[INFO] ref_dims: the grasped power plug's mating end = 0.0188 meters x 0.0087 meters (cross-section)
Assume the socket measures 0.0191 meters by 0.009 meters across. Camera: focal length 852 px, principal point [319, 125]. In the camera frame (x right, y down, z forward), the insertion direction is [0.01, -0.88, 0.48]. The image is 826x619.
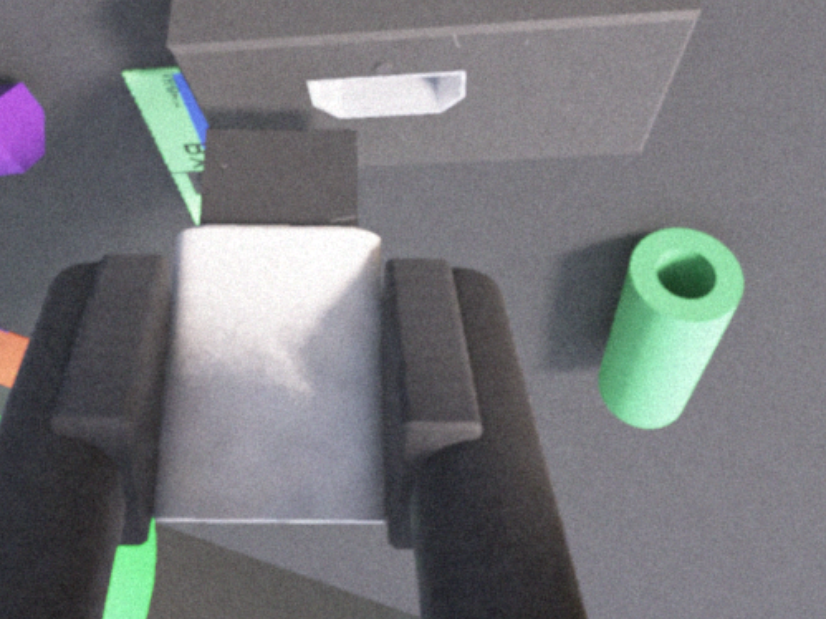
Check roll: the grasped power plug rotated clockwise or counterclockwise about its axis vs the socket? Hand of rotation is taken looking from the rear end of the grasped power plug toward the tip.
clockwise

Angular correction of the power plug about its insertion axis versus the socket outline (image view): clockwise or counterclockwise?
counterclockwise

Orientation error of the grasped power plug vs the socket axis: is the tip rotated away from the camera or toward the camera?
toward

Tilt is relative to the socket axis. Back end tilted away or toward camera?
away

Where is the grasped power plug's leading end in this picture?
[282, 142]

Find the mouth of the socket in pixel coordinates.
[387, 96]

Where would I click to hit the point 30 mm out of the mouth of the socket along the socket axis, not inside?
[394, 321]

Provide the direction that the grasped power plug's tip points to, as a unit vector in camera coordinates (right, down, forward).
[0.01, -0.90, 0.44]

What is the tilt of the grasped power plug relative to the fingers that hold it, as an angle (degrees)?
31°

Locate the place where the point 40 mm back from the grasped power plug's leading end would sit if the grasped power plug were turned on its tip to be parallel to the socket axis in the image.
[269, 475]

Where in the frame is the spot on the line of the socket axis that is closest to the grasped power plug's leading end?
[388, 139]

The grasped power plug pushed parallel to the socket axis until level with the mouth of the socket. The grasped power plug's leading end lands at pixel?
[283, 100]
